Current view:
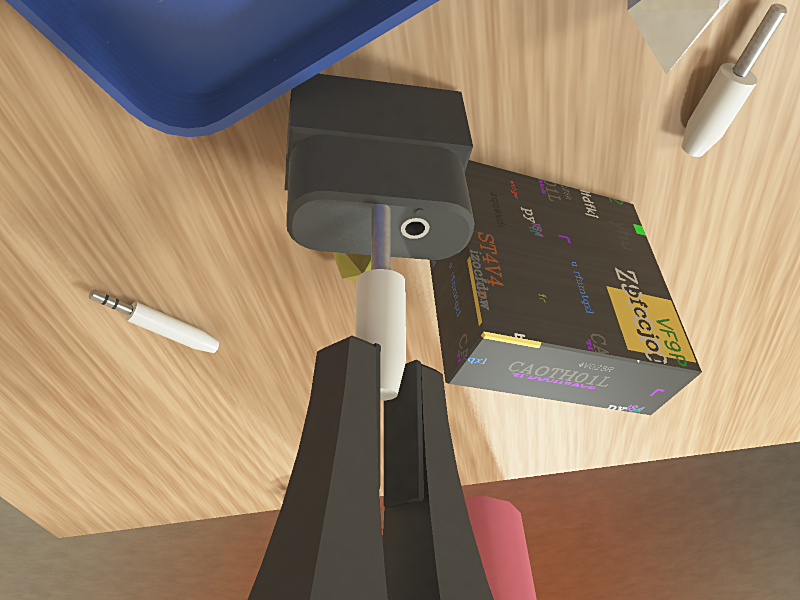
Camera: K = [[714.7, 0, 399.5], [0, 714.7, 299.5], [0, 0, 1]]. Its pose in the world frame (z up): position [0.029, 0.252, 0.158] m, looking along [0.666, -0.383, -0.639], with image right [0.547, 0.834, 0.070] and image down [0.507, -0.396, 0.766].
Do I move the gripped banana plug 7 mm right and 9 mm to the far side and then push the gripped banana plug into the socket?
No. Tilt the gripped banana plug's rear end 4° right and 12° to the near side, pivoting on its tip. Then make that move, and guide it straight in.
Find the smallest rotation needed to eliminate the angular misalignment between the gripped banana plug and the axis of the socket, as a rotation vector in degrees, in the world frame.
[-9, -8, 0]
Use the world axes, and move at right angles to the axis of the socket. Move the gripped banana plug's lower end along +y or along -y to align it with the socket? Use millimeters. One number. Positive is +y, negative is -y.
2
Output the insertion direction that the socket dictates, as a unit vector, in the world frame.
[0.00, 0.00, -1.00]
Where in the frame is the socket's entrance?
(415, 228)
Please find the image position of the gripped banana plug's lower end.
(381, 207)
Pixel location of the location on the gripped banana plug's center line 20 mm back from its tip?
(380, 290)
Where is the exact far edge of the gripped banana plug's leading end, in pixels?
(381, 210)
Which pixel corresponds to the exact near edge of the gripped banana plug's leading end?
(380, 203)
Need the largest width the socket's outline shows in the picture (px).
20 px
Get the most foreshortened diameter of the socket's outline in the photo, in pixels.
14 px
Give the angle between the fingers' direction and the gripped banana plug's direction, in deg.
0°
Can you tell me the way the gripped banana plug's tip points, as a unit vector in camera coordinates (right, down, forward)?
[-0.01, -0.88, 0.47]
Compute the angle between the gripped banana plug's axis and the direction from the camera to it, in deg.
55°
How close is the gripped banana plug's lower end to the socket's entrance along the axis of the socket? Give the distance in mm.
1 mm
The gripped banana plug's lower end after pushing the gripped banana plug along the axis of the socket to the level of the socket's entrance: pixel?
(380, 202)
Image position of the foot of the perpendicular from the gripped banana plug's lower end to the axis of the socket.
(415, 232)
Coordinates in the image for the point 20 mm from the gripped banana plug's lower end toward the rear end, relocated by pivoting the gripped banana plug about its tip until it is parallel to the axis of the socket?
(386, 277)
